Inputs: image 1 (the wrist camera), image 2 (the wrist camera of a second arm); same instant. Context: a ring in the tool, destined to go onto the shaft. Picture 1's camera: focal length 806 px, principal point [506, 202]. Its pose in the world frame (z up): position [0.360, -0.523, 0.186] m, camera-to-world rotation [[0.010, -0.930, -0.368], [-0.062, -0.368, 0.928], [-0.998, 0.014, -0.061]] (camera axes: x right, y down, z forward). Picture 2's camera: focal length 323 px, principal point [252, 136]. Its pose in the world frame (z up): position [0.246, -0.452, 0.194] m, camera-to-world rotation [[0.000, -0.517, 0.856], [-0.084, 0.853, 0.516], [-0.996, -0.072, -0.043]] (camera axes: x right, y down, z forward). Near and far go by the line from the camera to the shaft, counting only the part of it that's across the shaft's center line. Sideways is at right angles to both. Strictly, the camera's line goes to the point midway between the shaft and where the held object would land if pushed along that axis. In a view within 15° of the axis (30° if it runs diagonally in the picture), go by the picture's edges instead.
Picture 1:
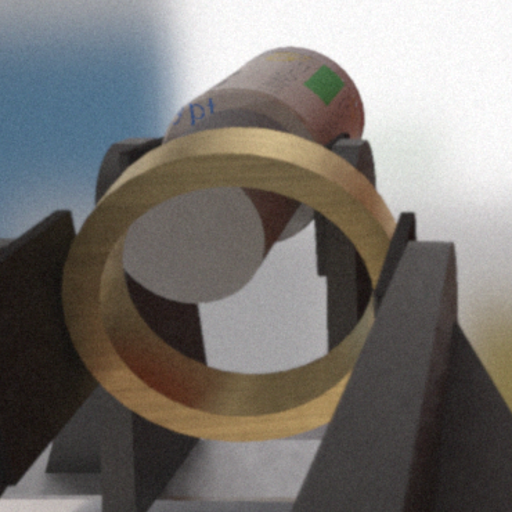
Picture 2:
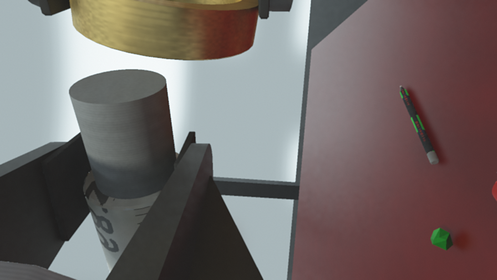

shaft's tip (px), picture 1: [185, 234]
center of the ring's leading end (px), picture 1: [252, 271]
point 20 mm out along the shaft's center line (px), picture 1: [118, 306]
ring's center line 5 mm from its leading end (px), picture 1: [246, 292]
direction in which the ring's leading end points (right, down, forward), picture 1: [-0.15, -0.39, 0.91]
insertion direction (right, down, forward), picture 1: [0.01, -0.37, 0.93]
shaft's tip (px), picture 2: [119, 84]
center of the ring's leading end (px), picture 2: [169, 28]
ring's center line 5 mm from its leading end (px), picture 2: [170, 3]
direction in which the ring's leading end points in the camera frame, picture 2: [-0.17, 0.83, 0.54]
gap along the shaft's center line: 1.3 cm
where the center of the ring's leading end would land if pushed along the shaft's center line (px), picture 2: [175, 83]
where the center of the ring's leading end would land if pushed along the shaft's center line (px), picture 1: [280, 230]

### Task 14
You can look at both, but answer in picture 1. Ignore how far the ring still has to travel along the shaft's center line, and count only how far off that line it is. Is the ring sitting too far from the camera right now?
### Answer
No

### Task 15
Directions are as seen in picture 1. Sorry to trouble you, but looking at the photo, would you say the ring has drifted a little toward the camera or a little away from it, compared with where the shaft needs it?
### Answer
toward

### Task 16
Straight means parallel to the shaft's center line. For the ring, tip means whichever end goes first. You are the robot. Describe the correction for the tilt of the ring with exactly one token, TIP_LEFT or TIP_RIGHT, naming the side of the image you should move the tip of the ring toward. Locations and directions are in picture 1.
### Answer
TIP_RIGHT

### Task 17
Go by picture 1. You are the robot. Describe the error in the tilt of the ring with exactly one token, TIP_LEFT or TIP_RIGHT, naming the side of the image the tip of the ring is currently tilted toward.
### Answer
TIP_LEFT
